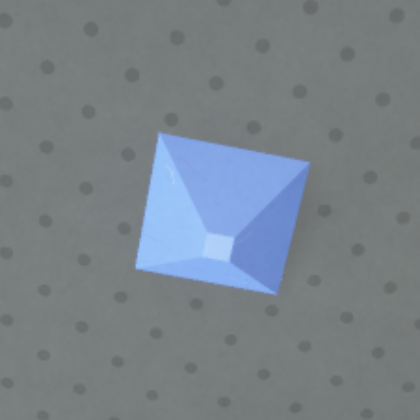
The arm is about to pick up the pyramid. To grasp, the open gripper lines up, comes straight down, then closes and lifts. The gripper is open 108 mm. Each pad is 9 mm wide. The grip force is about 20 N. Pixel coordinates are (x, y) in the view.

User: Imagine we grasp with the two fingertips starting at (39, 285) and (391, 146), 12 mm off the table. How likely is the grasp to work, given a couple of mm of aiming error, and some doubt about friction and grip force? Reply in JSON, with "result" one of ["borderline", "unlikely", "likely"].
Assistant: {"result": "unlikely"}
